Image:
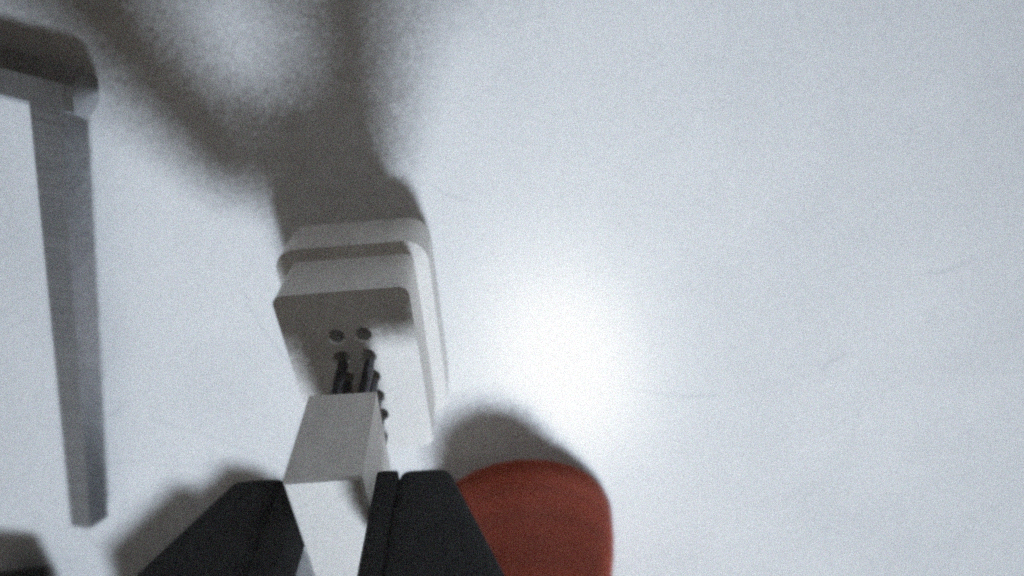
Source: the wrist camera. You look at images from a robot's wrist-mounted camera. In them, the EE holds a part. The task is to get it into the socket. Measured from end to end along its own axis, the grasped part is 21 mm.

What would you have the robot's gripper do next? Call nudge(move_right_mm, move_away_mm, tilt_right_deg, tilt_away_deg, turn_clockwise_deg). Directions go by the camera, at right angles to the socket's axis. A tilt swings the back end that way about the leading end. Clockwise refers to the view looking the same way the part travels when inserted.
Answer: nudge(-1.3, -3.8, -1, -2, -2)
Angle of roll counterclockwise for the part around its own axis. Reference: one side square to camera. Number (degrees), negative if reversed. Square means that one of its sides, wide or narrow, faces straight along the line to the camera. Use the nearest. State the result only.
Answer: +16.4
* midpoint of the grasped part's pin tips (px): (364, 401)
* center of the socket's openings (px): (359, 377)
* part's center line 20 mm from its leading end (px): (339, 526)
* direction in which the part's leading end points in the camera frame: [-0.08, -0.53, 0.84]
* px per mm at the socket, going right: 7.4
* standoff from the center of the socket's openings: 0 mm
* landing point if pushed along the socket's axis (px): (364, 399)
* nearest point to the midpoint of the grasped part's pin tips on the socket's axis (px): (359, 379)
